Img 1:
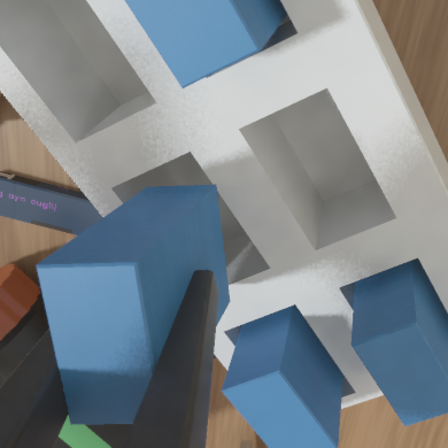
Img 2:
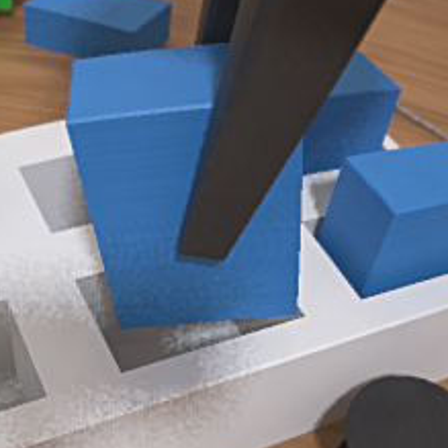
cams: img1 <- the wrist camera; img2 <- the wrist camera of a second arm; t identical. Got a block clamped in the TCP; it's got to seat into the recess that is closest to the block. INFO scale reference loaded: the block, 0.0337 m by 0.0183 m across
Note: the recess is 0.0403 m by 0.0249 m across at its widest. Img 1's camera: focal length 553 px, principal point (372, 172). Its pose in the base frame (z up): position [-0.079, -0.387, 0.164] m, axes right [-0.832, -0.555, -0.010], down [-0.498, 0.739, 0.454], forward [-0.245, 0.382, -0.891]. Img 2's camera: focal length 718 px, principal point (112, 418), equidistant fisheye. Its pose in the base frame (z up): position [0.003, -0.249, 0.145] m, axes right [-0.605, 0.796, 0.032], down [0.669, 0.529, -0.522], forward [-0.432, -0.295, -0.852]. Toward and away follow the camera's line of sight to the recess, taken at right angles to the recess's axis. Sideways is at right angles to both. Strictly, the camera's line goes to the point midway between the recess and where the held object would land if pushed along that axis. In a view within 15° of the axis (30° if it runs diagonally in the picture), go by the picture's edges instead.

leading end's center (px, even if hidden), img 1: (190, 245)
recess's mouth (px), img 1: (193, 229)
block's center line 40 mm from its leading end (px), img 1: (122, 323)
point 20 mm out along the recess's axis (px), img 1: (169, 275)
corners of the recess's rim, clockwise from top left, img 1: (111, 188), (190, 151), (270, 268), (196, 297)
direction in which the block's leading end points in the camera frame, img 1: [0.02, -0.27, 0.96]
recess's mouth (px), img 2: (190, 296)
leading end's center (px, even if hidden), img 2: (205, 287)
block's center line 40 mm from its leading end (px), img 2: (186, 121)
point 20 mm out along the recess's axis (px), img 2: (203, 224)
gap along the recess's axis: 0.0035 m
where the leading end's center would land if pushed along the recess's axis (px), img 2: (203, 298)
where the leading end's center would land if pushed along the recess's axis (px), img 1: (194, 237)

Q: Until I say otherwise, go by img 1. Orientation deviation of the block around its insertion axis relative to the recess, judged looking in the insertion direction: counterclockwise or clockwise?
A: clockwise

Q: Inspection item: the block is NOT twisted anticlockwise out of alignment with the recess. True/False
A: True

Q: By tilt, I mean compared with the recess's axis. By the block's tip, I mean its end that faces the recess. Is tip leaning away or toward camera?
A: away

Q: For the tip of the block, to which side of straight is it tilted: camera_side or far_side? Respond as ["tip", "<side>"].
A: ["tip", "far_side"]

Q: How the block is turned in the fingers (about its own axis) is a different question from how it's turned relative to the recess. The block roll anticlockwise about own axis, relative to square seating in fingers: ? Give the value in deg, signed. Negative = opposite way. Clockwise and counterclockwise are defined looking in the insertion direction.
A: 0

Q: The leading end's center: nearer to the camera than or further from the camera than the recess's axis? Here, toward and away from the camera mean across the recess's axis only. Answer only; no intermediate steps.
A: further

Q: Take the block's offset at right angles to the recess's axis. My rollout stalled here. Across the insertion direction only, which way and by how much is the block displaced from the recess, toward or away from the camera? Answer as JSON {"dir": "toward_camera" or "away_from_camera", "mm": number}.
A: {"dir": "away_from_camera", "mm": 2.4}

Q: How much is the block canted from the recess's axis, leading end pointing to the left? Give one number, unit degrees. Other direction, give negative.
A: -6

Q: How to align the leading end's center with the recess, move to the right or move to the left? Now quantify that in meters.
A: left, 0.0011 m
